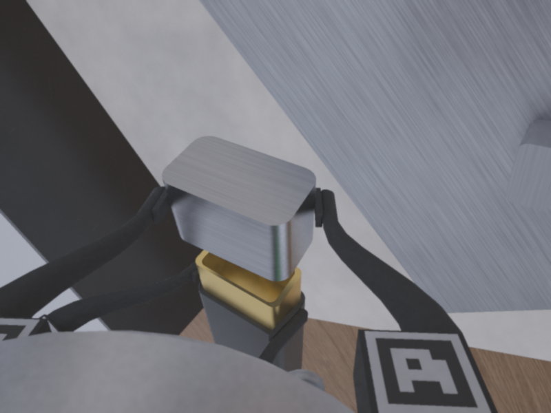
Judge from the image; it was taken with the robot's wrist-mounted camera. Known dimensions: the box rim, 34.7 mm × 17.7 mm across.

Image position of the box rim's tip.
(247, 266)
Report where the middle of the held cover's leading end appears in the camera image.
(245, 234)
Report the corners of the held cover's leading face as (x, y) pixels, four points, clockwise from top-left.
(214, 190), (318, 232), (284, 287), (173, 236)
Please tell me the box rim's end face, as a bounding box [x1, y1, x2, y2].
[192, 228, 304, 310]
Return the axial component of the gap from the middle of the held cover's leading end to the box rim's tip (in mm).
17.6
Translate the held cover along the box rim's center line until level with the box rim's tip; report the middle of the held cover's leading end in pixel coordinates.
(249, 266)
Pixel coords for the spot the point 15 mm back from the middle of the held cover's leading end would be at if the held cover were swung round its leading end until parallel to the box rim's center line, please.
(241, 201)
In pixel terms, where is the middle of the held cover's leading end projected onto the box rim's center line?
(243, 234)
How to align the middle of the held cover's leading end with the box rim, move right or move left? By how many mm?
0.6 mm left
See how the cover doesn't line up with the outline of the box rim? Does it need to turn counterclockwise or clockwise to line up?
clockwise
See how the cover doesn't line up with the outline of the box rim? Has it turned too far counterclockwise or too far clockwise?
counterclockwise
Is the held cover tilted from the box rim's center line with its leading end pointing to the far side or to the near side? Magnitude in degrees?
0 degrees
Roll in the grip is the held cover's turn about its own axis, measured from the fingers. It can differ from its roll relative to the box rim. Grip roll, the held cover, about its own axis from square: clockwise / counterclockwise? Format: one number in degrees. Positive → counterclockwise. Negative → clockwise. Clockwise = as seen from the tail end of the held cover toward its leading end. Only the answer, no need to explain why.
-26
